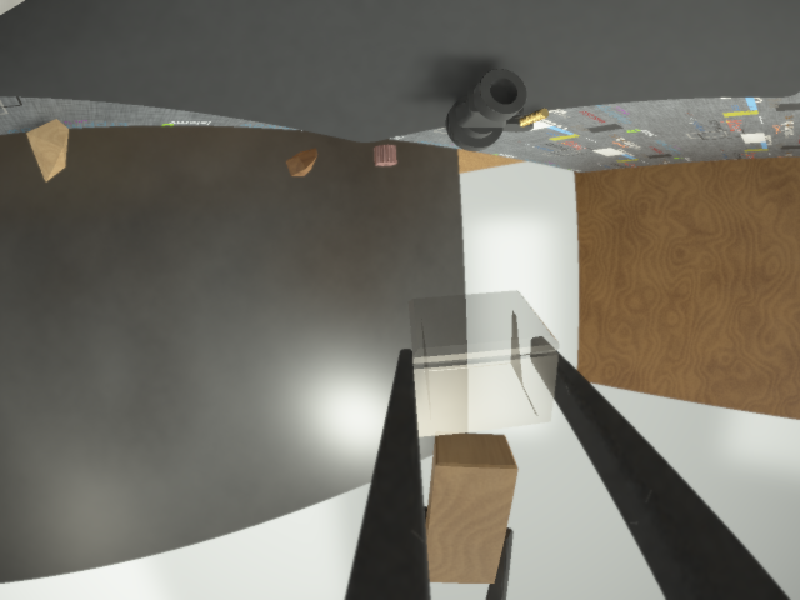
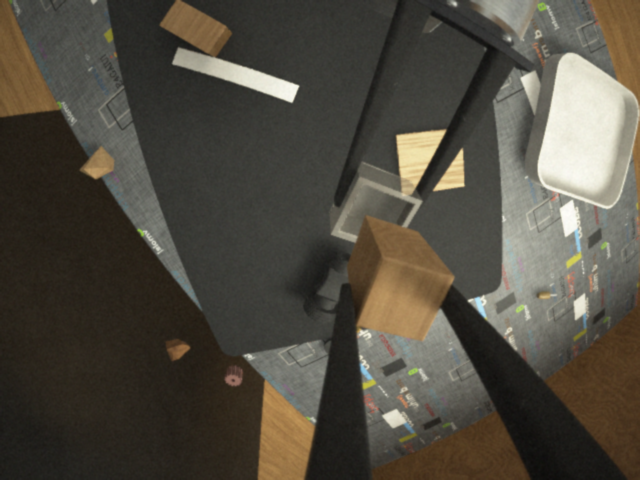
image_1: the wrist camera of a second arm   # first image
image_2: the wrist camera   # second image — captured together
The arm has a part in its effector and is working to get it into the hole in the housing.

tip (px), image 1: [474, 447]
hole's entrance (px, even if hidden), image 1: [475, 393]
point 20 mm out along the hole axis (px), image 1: [474, 438]
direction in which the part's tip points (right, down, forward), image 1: [0.06, -0.99, -0.08]
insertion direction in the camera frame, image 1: [-0.08, -0.94, -0.34]
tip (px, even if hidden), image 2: [382, 248]
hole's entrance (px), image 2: [376, 218]
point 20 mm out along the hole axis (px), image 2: [381, 237]
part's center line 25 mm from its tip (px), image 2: [390, 267]
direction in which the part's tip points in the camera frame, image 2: [0.03, -0.29, 0.96]
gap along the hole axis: 26.6 mm
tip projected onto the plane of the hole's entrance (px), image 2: [374, 221]
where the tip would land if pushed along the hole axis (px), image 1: [475, 389]
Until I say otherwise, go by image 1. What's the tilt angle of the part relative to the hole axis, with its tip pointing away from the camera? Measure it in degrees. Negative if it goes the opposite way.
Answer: 16
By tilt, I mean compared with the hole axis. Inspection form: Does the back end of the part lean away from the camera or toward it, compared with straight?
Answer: The back end leans 16° toward the camera.
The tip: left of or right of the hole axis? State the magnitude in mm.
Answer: left, 0.2 mm
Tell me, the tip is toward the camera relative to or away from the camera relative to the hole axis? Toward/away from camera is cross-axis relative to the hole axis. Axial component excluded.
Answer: away
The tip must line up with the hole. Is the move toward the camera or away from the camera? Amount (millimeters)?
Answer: toward, 2.4 mm
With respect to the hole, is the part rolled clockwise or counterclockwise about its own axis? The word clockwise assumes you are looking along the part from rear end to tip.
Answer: counterclockwise
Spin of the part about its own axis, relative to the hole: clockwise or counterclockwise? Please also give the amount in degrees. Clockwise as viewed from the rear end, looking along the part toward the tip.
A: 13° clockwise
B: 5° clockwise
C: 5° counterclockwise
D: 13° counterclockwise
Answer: C
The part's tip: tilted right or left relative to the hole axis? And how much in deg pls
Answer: right, 5°
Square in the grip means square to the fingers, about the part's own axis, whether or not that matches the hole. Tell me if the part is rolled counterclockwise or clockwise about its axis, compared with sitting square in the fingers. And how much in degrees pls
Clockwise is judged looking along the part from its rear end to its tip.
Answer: clockwise, 23°
